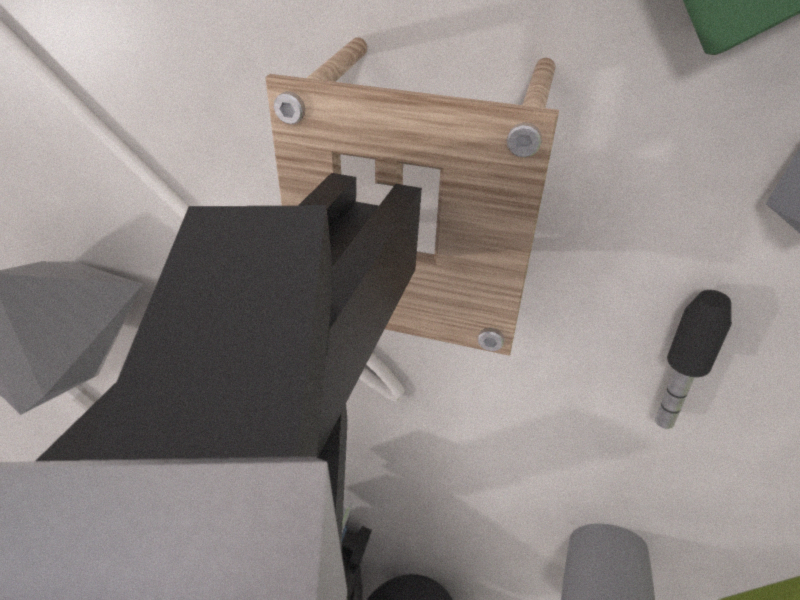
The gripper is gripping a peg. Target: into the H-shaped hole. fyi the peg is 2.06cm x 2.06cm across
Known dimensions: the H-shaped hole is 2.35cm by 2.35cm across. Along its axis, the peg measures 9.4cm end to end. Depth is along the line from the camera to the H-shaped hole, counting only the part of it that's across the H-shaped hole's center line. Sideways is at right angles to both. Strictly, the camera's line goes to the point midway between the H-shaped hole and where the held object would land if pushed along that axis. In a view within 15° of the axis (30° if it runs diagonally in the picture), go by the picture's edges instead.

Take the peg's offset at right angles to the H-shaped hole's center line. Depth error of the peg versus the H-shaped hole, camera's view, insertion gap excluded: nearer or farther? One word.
farther
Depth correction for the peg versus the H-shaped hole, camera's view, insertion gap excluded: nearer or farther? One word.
nearer
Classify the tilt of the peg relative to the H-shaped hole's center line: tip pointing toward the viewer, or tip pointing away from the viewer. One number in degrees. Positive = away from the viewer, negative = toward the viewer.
4.7
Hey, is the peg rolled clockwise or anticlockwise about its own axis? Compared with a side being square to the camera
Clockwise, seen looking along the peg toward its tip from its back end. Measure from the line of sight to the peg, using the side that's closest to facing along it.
anticlockwise
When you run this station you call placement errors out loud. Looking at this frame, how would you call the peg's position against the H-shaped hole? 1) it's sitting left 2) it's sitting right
1
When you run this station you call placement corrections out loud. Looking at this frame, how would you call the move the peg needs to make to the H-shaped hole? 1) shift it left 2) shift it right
2
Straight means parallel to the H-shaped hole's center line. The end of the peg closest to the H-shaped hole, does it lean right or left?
It leans right.
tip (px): (374, 222)
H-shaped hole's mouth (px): (386, 210)
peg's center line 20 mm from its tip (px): (343, 265)
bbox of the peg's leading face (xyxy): [331, 174, 421, 268]
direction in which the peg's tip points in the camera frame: [0.28, -0.54, 0.80]
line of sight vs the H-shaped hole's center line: 35.1°
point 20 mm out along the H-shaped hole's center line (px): (357, 258)
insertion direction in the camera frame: [0.28, -0.61, 0.74]
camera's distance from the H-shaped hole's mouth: 13.6 cm
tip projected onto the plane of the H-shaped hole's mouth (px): (380, 213)
